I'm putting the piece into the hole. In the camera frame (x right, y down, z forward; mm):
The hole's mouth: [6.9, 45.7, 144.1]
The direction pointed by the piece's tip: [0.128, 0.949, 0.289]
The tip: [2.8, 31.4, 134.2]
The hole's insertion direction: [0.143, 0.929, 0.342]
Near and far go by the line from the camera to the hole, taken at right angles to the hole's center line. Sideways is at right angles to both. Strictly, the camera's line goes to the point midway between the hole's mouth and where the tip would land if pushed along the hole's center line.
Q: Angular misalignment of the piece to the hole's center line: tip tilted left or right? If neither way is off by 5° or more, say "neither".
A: neither
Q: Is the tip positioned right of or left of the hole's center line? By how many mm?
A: left, 2 mm
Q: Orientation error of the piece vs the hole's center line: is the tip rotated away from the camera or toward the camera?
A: toward
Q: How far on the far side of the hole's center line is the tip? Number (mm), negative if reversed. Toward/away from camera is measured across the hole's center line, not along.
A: -4
